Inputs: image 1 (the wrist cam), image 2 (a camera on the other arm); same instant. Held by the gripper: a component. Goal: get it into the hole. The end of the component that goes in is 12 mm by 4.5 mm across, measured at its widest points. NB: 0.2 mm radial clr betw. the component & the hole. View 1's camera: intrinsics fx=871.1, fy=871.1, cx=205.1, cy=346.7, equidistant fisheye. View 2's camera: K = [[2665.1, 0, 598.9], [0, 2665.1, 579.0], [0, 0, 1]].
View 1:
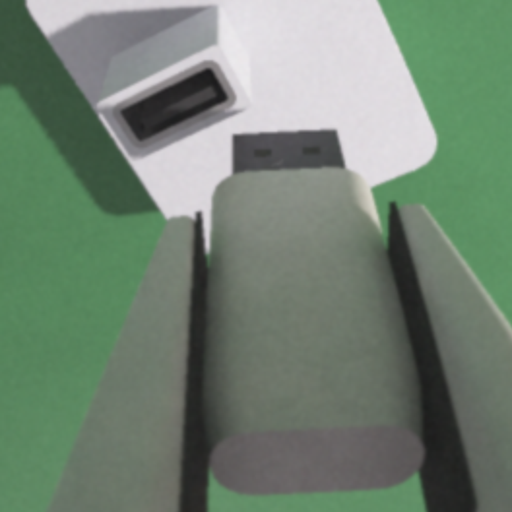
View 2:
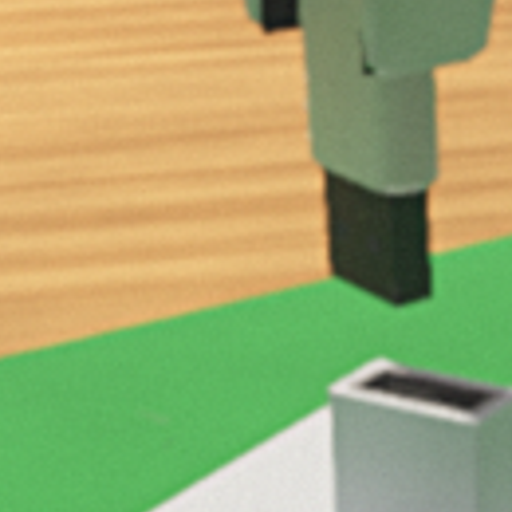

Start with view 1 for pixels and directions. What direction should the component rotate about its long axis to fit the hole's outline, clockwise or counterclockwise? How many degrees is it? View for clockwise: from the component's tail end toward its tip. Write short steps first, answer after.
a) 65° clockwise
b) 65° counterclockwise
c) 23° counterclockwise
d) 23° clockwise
Across its tip, its midline runs from (233, 150) to (337, 145)
Matched to the hole, that would run from (238, 168) to (333, 127)
So it's rolled about 23° clockwise
Answer: c
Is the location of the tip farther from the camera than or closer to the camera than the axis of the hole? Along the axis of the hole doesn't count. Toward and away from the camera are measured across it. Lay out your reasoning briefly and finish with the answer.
View 1: tip at (285, 147), hole at (174, 104)
View 2: tip at (380, 287), hole at (426, 390)
Let g be the gap along the axis, d the offset away from view 1's camera, and s the offset to the right in view 1
s ≈ 12.9 mm
In view 1 it looks 3.2 mm out along the axis: 0.42 g + 0.9 d - 0.13 s = 3.2
In view 2 it looks 10.1 mm out along the axis: 0.93 g + 0.19 d + 0.32 s = 10.1
Solving: g = 5.9 mm, d = 2.7 mm
Answer: farther
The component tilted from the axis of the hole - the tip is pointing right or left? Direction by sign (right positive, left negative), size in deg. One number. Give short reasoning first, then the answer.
Tip at (285, 147)
30 mm back along its center line: (301, 299)
If it were straight, that would be at (303, 308)
The difference has a component of 2.6 px left
At about 11.57 px/mm, that's 2.6 / 11.57 = 0.2 mm
Its tail end leans asin(0.2 / 30) = 0° that way
Answer: 0
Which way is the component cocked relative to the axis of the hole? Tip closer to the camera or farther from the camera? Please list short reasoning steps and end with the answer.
If it were straight, the component would be seen about 28° from end-on
It's seen about 26° from end-on
Its tail end leans 28 - 26 = 2° closer to the camera, so its tip points farther from the camera
Answer: farther
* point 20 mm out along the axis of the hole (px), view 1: (163, 188)
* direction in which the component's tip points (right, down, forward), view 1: [0.03, -0.62, 0.78]
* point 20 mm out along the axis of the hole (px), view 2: (422, 186)
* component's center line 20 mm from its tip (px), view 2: (369, 87)
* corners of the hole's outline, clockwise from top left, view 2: (356, 387), (384, 370), (496, 394), (469, 412)
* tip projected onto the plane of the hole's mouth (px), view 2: (382, 343)
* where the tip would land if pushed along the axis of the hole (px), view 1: (282, 125)
